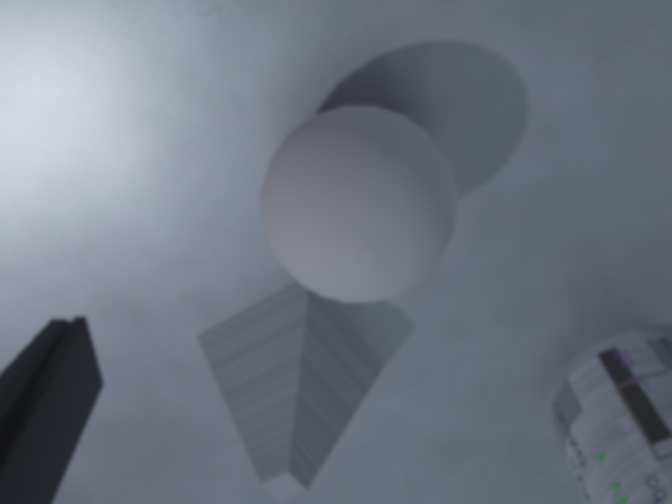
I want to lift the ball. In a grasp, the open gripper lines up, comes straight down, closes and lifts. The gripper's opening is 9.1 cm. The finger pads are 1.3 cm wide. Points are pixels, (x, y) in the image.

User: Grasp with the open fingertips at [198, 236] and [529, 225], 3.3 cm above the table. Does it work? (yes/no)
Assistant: yes
